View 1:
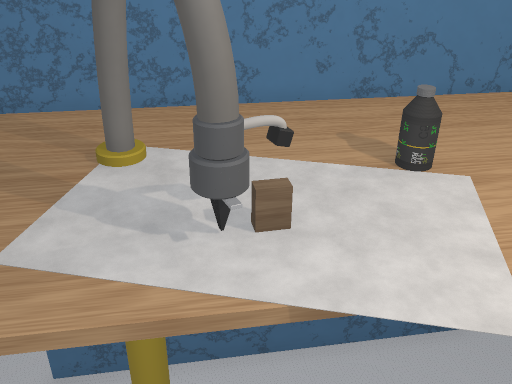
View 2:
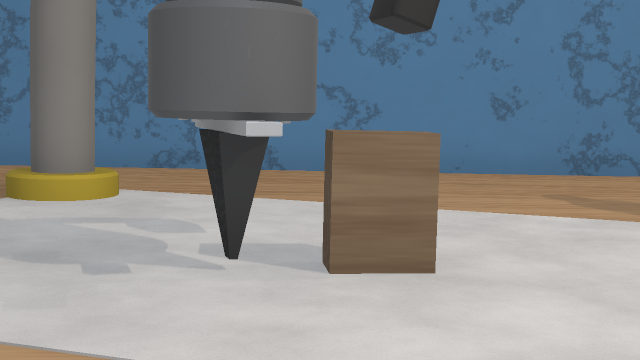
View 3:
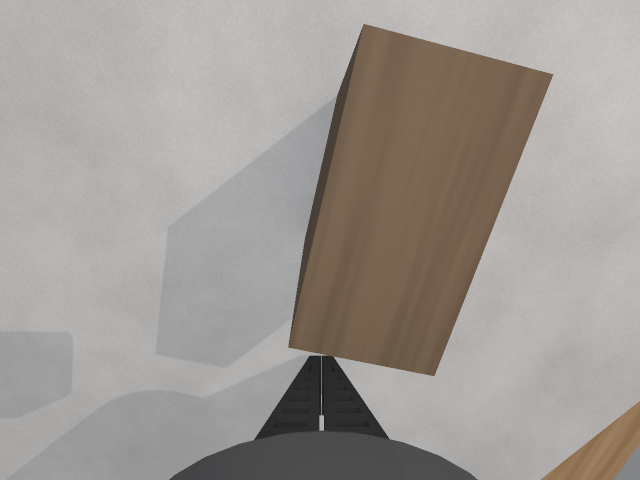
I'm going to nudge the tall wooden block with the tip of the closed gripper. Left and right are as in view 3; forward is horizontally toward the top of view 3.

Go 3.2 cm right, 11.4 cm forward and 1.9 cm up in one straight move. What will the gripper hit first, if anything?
The tall wooden block
